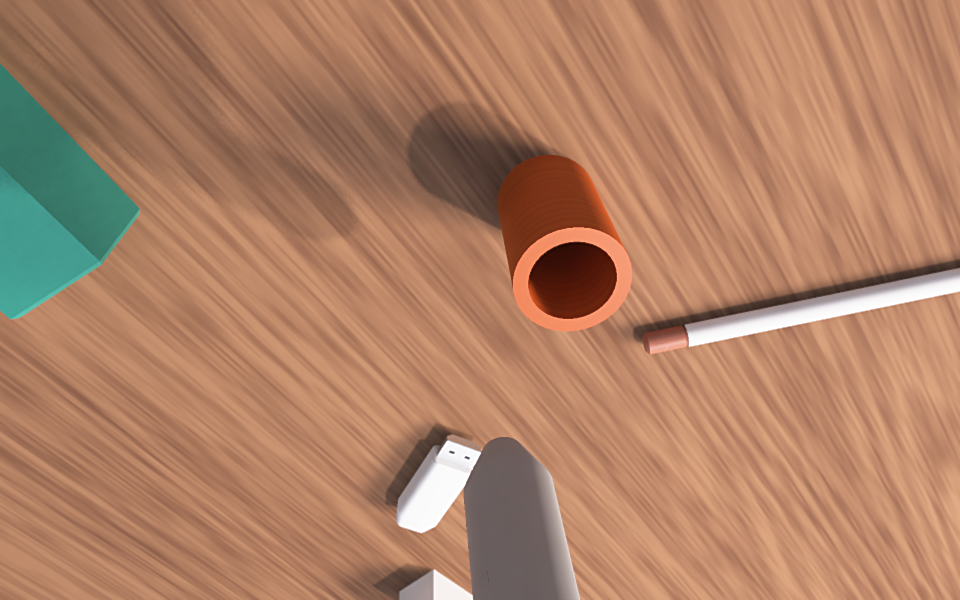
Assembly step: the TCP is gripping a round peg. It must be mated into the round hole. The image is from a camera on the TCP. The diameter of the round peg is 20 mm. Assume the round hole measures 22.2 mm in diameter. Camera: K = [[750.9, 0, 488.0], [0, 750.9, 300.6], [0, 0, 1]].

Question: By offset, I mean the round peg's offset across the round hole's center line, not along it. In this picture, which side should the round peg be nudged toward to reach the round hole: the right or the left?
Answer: It should be nudged toward the right.

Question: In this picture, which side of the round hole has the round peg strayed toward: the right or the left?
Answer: It has strayed toward the left.

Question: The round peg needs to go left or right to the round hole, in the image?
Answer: Right

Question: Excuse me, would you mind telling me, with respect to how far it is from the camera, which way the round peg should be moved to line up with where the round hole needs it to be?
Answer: Nearer the camera
